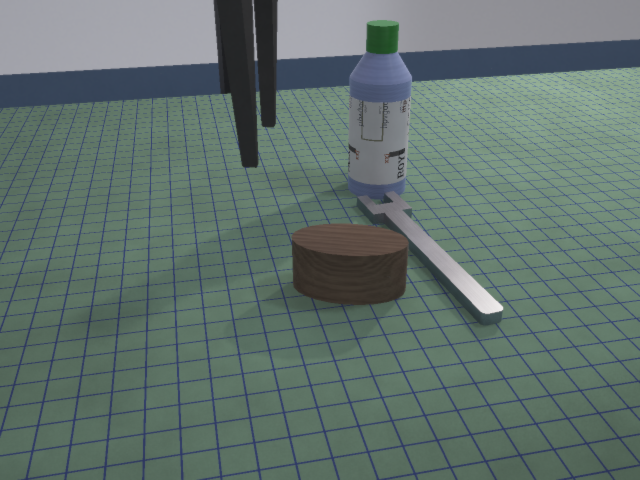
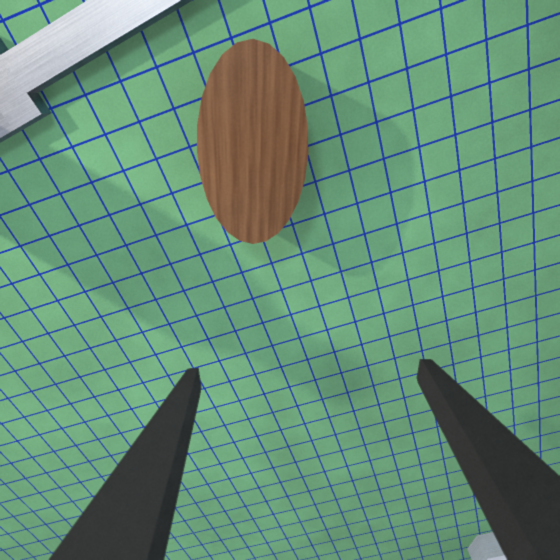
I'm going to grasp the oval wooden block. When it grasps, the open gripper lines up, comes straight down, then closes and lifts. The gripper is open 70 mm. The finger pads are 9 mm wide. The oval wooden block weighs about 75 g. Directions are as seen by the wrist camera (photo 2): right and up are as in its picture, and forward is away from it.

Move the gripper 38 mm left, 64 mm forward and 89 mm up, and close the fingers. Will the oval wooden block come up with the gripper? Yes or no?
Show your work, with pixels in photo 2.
Open fingertips: (149, 161) and (293, 156)
Their height above the table: 18 mm
Way in: a finger hits the oval wooden block at (296, 155).
Answer: No

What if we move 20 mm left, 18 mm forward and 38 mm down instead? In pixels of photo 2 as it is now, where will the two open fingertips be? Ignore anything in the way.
(156, 468) and (346, 460)

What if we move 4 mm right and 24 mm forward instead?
(224, 360) and (405, 353)

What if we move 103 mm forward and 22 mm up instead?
(236, 295) and (354, 291)
